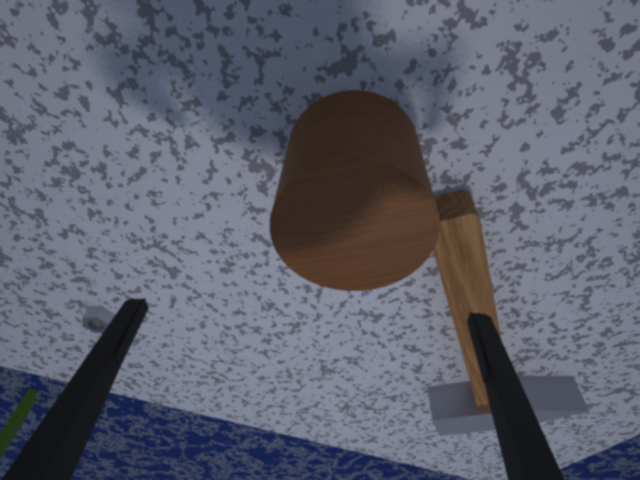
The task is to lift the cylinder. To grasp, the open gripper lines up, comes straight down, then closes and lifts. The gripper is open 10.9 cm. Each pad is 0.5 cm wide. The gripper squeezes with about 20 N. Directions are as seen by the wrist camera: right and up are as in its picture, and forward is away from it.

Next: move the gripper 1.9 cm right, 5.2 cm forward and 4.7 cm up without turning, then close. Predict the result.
It's held firmly, and lifts cleanly.

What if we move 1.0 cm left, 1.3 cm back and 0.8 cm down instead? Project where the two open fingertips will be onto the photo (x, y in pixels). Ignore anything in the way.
[96, 336] and [451, 352]

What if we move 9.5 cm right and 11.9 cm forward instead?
[376, 273] and [550, 280]

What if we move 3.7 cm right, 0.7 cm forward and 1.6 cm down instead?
[259, 344] and [568, 359]

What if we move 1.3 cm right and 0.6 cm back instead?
[178, 305] and [514, 320]
